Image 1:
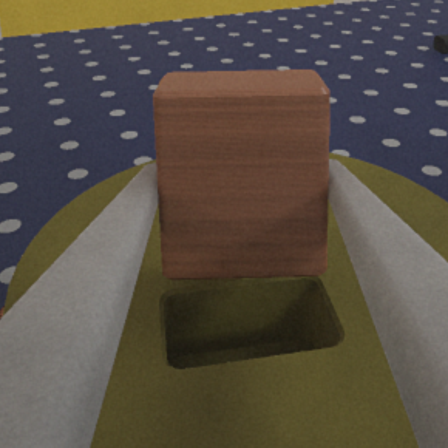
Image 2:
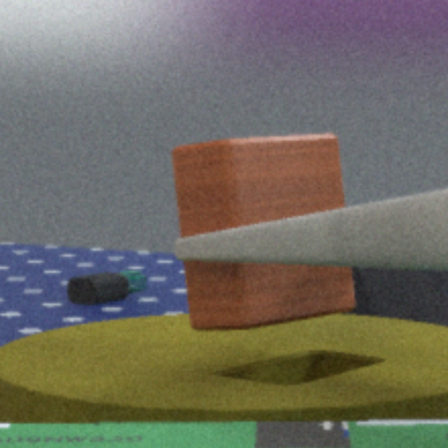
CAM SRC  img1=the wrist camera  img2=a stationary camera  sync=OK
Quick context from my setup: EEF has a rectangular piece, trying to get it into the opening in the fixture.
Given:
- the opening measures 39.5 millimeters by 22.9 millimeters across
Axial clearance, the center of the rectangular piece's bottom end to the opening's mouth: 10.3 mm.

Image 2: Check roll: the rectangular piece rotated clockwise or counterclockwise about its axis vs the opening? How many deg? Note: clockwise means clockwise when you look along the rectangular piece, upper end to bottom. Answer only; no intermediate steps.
Clockwise, 9°

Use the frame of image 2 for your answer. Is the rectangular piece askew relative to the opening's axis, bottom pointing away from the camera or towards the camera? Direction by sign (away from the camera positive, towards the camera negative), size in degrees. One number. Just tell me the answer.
-5

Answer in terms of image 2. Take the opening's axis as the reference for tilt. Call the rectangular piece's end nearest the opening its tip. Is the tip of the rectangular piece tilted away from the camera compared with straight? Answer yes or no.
no

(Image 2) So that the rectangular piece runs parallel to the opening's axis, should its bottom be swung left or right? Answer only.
Left

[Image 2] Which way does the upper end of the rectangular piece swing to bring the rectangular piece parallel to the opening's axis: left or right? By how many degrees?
Right, 6°

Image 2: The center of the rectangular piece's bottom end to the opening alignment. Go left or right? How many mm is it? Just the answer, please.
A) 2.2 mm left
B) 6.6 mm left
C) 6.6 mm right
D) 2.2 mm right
C

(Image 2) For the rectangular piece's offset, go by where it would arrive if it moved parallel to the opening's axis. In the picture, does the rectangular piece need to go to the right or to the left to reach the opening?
It needs to go to the right.

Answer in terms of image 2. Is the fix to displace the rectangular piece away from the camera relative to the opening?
No

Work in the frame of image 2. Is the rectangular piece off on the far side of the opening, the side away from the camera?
Yes
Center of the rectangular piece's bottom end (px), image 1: (244, 256)
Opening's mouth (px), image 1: (248, 315)
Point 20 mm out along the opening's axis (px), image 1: (249, 245)
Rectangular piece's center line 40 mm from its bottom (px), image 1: (241, 98)
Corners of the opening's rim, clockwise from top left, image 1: (162, 292), (314, 273), (344, 341), (167, 367)
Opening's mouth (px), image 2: (302, 366)
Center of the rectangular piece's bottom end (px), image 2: (275, 320)
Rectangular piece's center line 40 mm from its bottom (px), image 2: (257, 158)
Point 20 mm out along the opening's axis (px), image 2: (302, 285)
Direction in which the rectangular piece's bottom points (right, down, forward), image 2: [0.10, 0.99, 0.05]
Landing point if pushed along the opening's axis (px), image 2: (275, 362)
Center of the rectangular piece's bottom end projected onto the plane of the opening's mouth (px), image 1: (244, 290)
